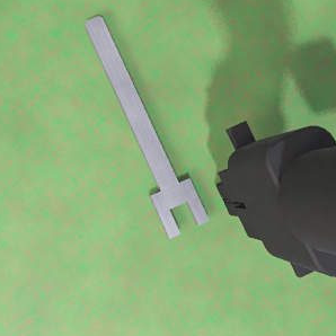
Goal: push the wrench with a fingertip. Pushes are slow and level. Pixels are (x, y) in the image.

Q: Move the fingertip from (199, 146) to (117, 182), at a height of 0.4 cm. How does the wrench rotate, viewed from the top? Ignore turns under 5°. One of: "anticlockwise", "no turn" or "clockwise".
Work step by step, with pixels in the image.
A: In the image, it goes mostly left.
The center of mass is at (143, 131).
The push's line passes below the center of mass.
Pushing left, below the center of mass, turns it clockwise.
Answer: clockwise
